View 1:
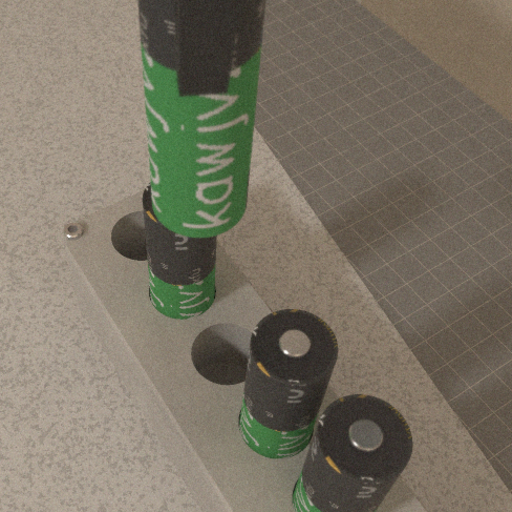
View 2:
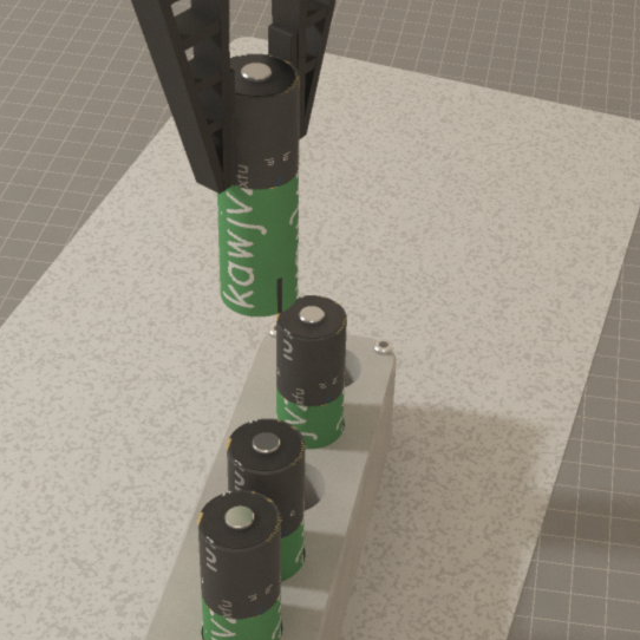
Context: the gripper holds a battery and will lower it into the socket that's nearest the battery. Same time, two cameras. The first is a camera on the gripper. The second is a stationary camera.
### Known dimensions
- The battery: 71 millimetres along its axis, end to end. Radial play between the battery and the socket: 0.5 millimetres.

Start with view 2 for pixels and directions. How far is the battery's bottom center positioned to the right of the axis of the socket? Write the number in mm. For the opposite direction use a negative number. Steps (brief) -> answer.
Bottom at (259, 293), socket at (289, 486)
Gap along the axis ≈ 73.0 mm
Pushed straight in, it lands at (261, 476)
Its miss has a component of 28.1 px to the left
Scale that way ≈ 3.34 px/mm
Offset = 28.1 / 3.34 = 8.4 mm
Final answer: -8.4
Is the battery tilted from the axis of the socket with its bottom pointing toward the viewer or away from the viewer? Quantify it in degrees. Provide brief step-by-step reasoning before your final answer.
Bottom at (259, 293)
50 mm back along its center line: (257, 142)
If it were straight, that would be at (257, 142)
The difference has a component of 0.3 px toward the viewer
At about 2.24 px/mm, that's 0.3 / 2.24 = 0.1 mm
Its back end leans asin(0.1 / 50) = 0° that way
Final answer: 0°
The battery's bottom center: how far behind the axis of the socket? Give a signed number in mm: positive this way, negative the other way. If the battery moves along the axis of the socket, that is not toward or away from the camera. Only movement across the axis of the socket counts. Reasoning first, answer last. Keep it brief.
View 2: bottom at (259, 293), socket at (289, 486)
View 1: bottom at (199, 201), socket at (226, 353)
Let g be the gap along the axis, d the offset away from view 2's camera, and s the offset to the right in view 2
s ≈ -8.4 mm
In view 2 it looks 52.5 mm out along the axis: 0.68 g + 0.73 d + 0.01 s = 52.5
In view 1 it looks -8.6 mm across the axis (right is positive): -0.77 d + 0.64 s = -8.6
Solving: g = 72.8 mm, d = 4.2 mm
Final answer: 4.2
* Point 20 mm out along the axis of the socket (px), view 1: (229, 318)
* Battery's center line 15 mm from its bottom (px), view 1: (199, 152)
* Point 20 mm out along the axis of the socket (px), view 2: (289, 439)
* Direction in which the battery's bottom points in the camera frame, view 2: [-0.10, 0.78, 0.62]
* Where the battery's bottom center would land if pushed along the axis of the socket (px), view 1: (197, 361)
